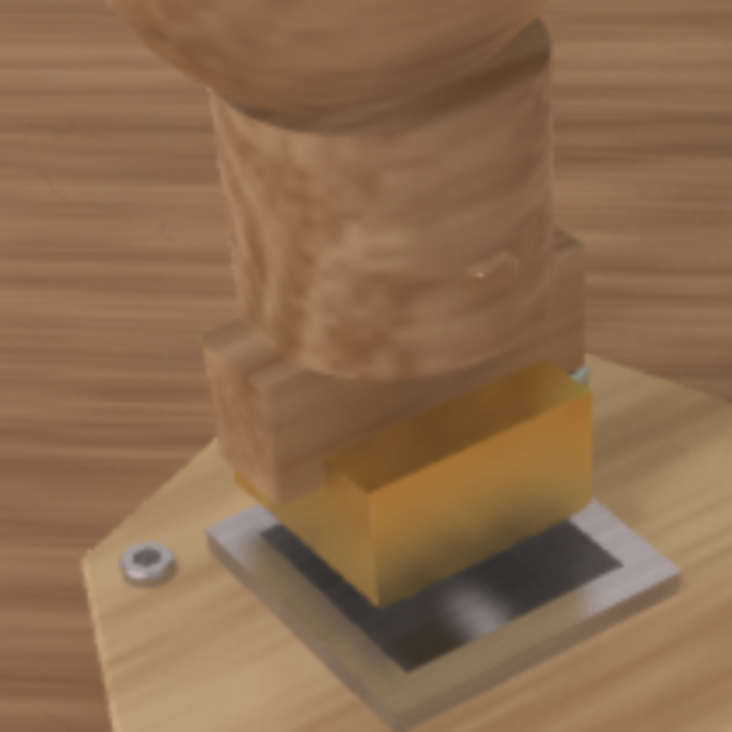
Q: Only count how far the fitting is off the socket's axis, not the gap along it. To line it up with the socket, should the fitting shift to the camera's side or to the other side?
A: the camera's side
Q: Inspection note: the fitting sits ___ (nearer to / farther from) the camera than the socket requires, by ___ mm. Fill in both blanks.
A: Farther from, 4 mm
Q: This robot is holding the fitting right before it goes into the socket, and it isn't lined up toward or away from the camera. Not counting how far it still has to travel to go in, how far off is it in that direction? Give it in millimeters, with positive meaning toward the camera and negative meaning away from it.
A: -4 mm
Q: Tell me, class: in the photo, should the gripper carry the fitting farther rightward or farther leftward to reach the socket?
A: It should carry it farther rightward.
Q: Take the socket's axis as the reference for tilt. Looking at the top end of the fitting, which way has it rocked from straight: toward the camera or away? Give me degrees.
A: Away from the camera, 2.0°
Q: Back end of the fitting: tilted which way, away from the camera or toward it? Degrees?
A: Away from the camera, 2.0°
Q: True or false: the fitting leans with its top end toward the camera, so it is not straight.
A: False
